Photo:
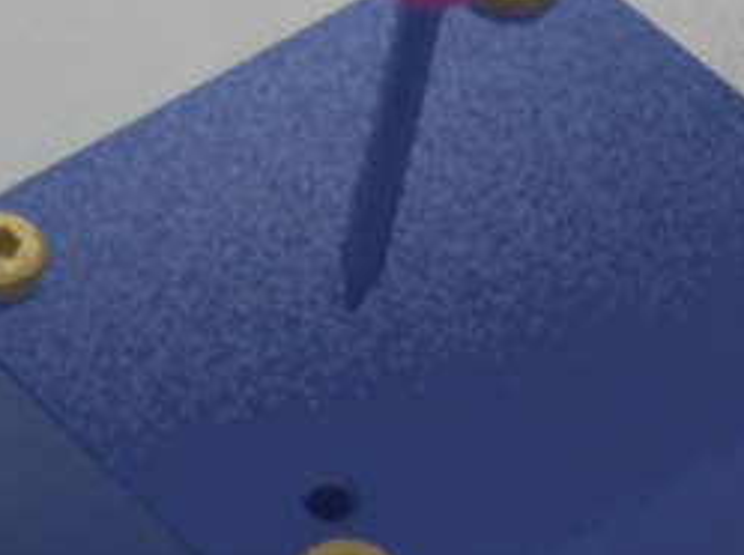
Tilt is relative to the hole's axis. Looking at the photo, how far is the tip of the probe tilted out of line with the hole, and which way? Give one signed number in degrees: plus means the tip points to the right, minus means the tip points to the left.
-5°
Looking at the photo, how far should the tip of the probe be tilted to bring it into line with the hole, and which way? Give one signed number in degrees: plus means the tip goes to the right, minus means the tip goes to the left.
5°
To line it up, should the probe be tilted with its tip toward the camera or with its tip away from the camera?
Tilt it 2° with its tip away from the camera.
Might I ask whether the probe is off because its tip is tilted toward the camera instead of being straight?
Yes
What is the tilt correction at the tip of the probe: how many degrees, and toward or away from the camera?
2° away from the camera
